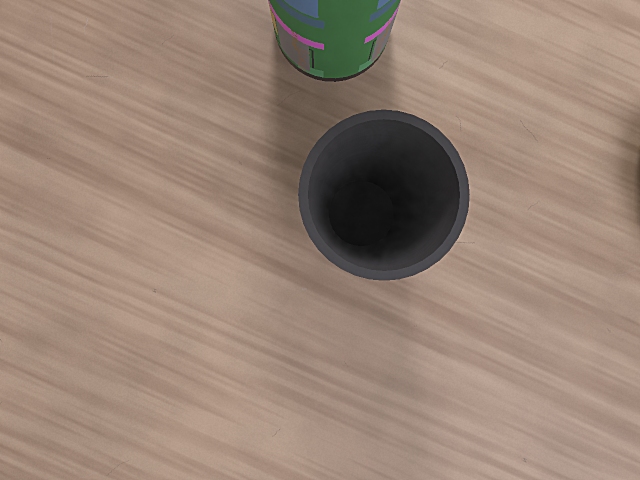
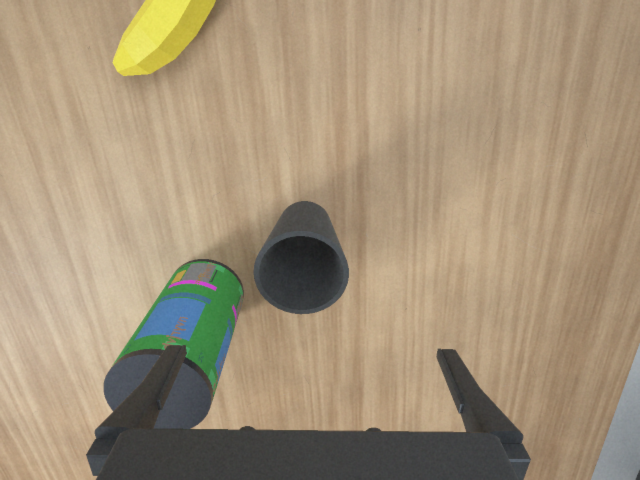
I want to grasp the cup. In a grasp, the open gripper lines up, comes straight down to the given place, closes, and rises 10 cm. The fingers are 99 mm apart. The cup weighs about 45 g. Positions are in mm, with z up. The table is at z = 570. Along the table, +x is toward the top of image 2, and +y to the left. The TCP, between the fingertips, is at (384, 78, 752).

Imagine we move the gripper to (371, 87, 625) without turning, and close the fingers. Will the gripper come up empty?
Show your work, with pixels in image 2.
Open fingertips: (230, 243) and (372, 245)
Their height above the table: 55 mm
Way in: clear.
The fingers overlap it by 28 mm from their tips.
Width at the pads: 59 mm
Once gripped, the pads press on it about 20° from head-on.
Weight: about 45 g
Center of mass: (303, 246), 9 mm horizontally from the middle of where it's gripped
The pads can hold that.
Answer: No.

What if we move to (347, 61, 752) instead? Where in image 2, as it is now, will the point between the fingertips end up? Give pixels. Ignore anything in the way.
(353, 418)

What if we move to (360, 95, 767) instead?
(268, 426)

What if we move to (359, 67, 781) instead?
(343, 461)

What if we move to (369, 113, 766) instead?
(220, 408)
